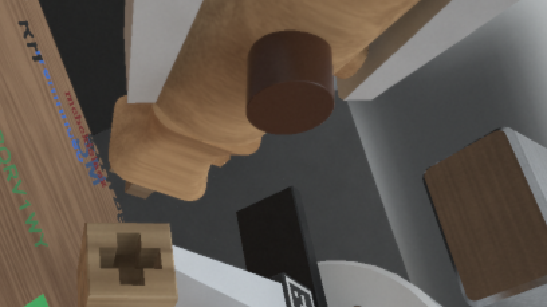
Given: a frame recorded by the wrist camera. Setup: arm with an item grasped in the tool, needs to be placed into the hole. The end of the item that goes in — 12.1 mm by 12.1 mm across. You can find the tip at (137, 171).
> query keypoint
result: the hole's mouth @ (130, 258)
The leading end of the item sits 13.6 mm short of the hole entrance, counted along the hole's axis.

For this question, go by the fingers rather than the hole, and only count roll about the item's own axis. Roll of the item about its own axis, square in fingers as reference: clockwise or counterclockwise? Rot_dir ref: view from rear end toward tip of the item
clockwise

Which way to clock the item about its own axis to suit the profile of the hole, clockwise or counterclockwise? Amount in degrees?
counterclockwise, 8.3°

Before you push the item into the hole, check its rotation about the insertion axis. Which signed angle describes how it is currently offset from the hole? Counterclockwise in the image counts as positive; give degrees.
-8.3°

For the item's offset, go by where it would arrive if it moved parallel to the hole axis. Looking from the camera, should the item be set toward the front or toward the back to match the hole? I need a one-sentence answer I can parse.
It should be set toward the front.

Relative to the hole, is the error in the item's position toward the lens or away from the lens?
Away from the lens

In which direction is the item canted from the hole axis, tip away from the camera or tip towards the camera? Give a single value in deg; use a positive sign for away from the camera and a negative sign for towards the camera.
+0.6

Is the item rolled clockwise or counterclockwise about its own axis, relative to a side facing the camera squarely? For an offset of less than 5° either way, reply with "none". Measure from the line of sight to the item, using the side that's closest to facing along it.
counterclockwise

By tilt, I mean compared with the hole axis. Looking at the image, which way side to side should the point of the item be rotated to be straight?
Right

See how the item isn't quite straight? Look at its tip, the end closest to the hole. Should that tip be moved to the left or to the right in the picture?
Right

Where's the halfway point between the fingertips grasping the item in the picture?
(242, 70)

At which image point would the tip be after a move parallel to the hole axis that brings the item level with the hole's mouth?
(127, 210)
